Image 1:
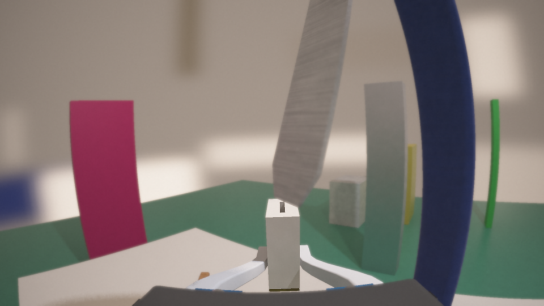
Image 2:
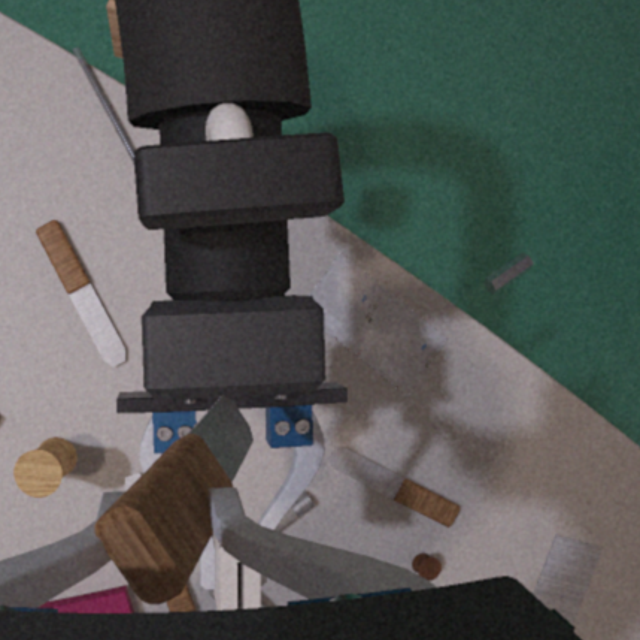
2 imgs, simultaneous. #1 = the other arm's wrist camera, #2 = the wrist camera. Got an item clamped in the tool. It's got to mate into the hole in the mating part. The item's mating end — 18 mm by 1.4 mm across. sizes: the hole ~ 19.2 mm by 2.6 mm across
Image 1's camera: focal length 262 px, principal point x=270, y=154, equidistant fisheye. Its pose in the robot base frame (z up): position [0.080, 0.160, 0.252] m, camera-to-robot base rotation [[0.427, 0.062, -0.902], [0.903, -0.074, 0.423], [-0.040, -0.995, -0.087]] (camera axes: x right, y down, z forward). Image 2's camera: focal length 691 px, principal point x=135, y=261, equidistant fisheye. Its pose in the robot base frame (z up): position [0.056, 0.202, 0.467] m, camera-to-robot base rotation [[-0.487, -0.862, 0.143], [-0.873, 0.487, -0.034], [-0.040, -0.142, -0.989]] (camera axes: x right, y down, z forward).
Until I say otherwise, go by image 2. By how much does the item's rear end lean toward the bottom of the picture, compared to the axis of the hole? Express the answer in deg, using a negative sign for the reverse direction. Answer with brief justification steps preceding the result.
Tip at x=240, y=413
50 mm back along its center line: x=212, y=454
If it were straight, that would be at x=261, y=428
The difference has a component of 26.4 px toward the bottom of the picture
At about 3.72 px/mm, that's 26.4 / 3.72 = 7.1 mm
Its rear end leans asin(7.1 / 50) = 8° that way, so its tip points toward the top of the picture
Answer: 8
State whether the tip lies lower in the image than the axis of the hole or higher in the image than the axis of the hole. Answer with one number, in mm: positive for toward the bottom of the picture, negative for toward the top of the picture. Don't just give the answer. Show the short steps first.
Tip at x=240, y=413, hole at x=240, y=586
Gap along the axis ≈ 21.3 mm
Pushed straight in, it lands at x=234, y=409
Its miss has a component of 177.9 px toward the top of the picture
Scale that way ≈ 2.62 px/mm
Offset = 177.9 / 2.62 = 67.9 mm
Answer: -67.9
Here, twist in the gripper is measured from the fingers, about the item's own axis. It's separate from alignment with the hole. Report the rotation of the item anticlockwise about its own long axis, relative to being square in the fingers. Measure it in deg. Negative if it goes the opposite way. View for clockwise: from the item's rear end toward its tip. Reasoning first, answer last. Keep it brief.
Across its tip, its midline runs from x=232, y=401 to x=249, y=426
Square in the fingers, that would run from x=240, y=398 to x=240, y=428
So it's rolled about 33° anticlockwise
Answer: 33
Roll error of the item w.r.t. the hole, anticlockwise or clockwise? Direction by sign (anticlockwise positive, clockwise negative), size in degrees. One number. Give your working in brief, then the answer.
Across its tip, its midline runs from x=232, y=401 to x=249, y=426
Matched to the hole, that would run from x=240, y=398 to x=241, y=428
So it's rolled about 32° anticlockwise
Answer: 32
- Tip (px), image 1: x=286, y=202
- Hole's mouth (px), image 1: x=282, y=206
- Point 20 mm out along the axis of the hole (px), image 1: x=281, y=167
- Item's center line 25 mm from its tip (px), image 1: x=309, y=99
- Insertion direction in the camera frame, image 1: [0.04, 1.00, 0.09]
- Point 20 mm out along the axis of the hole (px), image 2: x=246, y=603
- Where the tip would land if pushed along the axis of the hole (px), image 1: x=287, y=279
